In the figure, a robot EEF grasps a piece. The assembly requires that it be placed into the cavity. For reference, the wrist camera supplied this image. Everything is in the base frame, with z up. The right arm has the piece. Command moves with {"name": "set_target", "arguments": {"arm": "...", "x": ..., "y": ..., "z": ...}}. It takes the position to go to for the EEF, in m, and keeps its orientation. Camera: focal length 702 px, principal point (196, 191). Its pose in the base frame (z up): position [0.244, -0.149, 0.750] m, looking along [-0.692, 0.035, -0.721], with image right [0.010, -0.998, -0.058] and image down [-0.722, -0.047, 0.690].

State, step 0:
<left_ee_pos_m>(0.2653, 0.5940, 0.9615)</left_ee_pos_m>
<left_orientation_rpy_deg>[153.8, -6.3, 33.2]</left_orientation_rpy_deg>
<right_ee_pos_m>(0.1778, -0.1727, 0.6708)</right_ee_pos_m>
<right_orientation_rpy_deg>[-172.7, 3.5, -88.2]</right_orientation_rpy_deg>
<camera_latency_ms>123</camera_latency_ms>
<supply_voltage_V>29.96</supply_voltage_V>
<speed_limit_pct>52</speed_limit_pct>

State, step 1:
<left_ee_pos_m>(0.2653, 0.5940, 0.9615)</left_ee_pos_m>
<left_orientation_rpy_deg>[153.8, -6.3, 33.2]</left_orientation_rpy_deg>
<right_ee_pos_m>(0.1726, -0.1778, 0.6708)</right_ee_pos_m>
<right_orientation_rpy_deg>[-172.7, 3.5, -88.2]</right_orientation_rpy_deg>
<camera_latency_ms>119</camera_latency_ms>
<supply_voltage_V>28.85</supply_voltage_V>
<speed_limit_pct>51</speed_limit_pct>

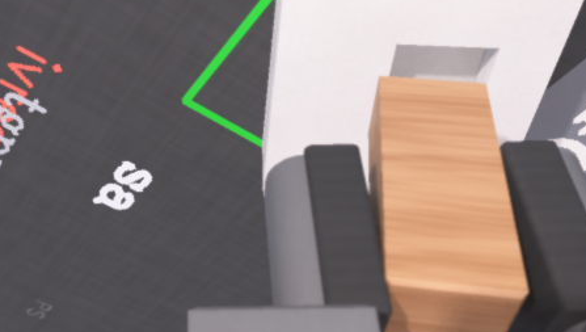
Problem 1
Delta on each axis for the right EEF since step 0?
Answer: (-0.0052, -0.0051, 0.0000)

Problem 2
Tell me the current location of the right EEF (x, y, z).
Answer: (0.1726, -0.1778, 0.6708)

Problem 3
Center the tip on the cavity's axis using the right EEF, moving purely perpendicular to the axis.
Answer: {"name": "set_target", "arguments": {"arm": "right", "x": 0.1709, "y": -0.1826, "z": 0.6708}}

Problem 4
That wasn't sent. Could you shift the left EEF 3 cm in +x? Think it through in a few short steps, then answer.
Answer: Now at (0.2653, 0.5940, 0.9615)
Move by (0.0300, 0.0000, 0.0000)
x: 0.2653 + 0.0300 = 0.2953
y: 0.5940 + 0.0000 = 0.5940
z: 0.9615 + 0.0000 = 0.9615
Answer: {"name": "set_target", "arguments": {"arm": "left", "x": 0.2953, "y": 0.5940, "z": 0.9615}}
